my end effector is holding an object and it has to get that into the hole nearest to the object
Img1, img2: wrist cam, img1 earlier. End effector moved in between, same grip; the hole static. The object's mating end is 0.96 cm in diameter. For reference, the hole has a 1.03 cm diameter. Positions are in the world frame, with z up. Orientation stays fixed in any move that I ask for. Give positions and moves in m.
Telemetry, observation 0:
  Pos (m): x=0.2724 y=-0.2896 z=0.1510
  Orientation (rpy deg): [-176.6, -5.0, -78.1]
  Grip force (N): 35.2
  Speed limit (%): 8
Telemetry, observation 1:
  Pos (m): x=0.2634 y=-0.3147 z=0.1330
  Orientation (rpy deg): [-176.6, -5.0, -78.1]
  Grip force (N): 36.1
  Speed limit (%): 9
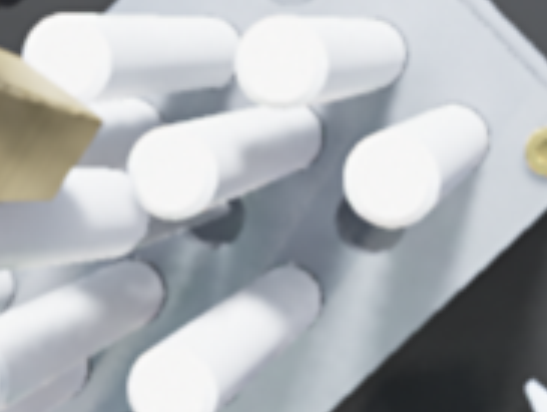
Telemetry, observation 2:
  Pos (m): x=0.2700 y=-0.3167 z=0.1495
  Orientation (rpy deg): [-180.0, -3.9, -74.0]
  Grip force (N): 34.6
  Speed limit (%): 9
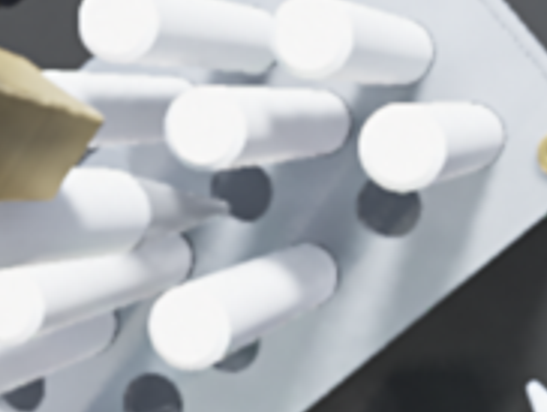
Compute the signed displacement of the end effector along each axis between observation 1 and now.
x=0.0066 y=-0.0020 z=0.0165
